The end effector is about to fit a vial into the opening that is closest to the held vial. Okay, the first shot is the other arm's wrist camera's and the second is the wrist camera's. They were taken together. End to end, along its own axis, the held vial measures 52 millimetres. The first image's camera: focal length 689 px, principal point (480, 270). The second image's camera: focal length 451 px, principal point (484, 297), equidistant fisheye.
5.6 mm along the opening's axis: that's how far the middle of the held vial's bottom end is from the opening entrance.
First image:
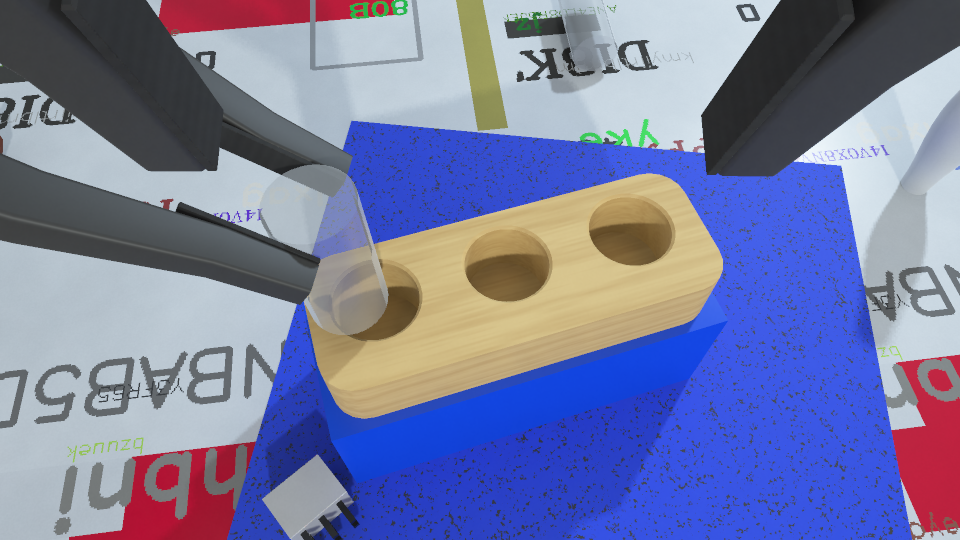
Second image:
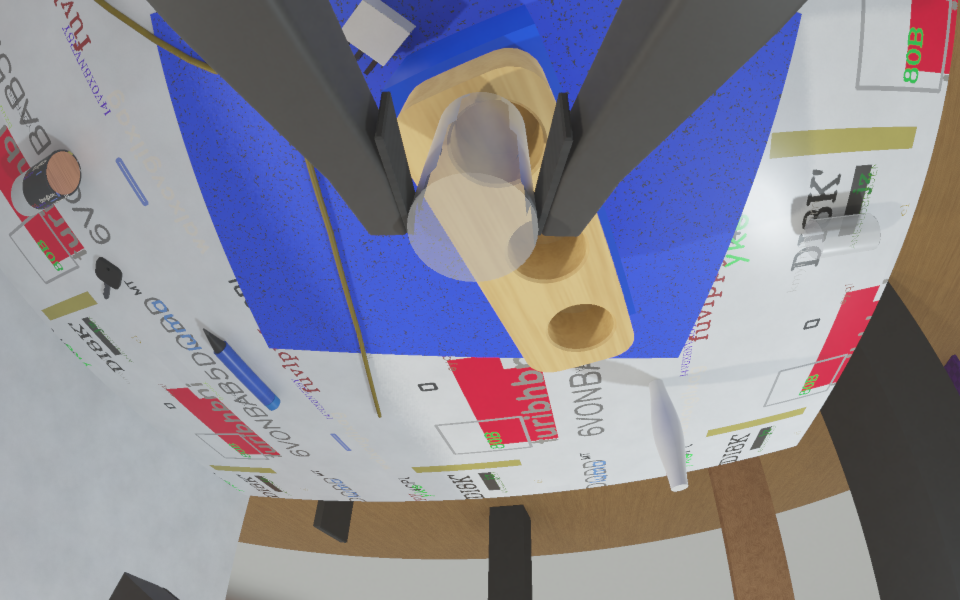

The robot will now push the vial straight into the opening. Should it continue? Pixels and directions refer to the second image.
Not yet. Move the vial 0.5 cm right and 0.7 cm to the far side. Then push it straight in.

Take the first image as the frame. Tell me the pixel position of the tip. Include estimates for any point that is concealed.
(349, 300)

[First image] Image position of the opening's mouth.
(375, 298)

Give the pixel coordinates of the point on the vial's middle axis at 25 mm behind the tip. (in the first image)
(332, 259)

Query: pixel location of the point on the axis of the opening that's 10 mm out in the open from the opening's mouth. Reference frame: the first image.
(371, 283)

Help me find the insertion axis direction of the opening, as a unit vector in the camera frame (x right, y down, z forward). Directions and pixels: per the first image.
[0.00, 0.52, 0.86]

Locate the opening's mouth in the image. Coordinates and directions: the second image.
(497, 144)

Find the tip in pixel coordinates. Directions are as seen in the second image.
(481, 132)

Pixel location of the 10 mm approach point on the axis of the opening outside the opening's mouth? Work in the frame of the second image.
(497, 159)

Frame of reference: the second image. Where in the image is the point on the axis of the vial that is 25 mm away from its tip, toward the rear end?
(478, 169)

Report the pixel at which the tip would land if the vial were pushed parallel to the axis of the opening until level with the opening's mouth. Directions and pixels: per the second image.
(482, 124)

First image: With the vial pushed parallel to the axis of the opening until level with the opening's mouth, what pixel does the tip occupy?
(352, 309)
